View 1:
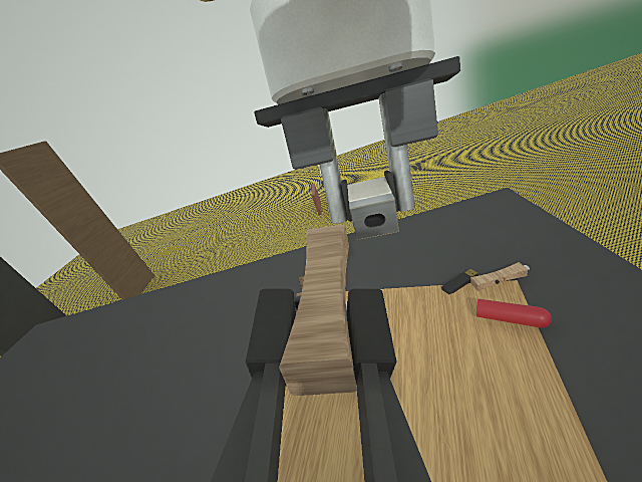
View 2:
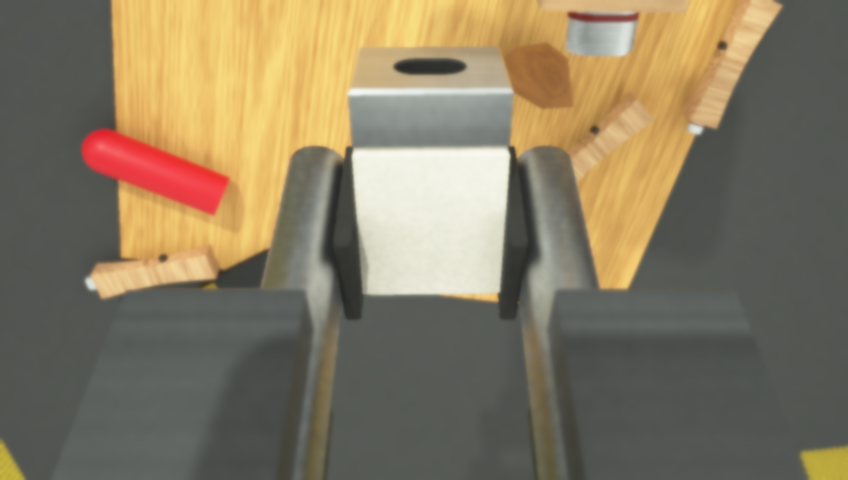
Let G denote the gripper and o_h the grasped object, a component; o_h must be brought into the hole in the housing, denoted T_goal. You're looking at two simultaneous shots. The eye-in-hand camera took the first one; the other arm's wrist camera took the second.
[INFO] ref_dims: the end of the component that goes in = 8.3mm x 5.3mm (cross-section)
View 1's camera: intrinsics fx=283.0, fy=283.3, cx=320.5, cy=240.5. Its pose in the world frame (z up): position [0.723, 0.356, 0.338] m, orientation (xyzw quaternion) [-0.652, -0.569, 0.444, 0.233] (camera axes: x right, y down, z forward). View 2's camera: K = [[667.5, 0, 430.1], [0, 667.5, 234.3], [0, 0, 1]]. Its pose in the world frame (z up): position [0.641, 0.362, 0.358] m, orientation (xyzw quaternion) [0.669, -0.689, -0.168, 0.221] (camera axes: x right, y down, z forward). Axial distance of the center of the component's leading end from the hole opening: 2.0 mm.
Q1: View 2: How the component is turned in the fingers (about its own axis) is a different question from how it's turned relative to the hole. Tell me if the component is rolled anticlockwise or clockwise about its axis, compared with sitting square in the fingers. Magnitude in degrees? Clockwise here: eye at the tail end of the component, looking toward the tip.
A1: 11° anticlockwise
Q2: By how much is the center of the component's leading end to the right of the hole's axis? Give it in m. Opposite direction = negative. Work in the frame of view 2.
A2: 0.020
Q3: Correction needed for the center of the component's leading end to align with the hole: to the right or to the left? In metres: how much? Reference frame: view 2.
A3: 0.020 m left
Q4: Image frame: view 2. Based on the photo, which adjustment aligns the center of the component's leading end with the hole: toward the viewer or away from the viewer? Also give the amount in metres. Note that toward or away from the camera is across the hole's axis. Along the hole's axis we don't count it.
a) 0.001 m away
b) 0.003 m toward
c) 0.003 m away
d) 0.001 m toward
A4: b
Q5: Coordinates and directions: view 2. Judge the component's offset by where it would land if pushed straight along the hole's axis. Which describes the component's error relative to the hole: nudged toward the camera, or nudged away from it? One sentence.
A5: It's nudged away from the camera.
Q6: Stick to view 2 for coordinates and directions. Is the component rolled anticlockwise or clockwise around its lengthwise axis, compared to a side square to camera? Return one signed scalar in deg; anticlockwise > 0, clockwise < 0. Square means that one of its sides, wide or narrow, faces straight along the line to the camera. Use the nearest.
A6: 12
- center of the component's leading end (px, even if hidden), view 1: [328, 232]
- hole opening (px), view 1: [374, 220]
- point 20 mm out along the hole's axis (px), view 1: [381, 244]
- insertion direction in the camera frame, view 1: [0.05, -0.51, 0.86]
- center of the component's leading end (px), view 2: [597, 49]
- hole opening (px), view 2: [429, 66]
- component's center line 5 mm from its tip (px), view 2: [603, 7]
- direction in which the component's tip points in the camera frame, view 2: [0.00, 0.83, 0.55]
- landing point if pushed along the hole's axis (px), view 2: [595, 64]
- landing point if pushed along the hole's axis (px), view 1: [328, 230]
